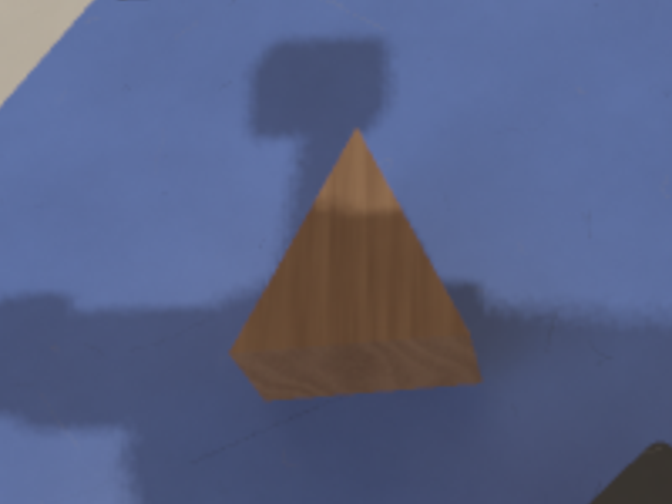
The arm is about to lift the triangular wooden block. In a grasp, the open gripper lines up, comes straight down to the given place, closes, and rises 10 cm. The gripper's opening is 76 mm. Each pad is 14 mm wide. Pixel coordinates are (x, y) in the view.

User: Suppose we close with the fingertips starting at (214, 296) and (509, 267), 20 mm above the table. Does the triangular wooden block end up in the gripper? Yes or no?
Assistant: Yes
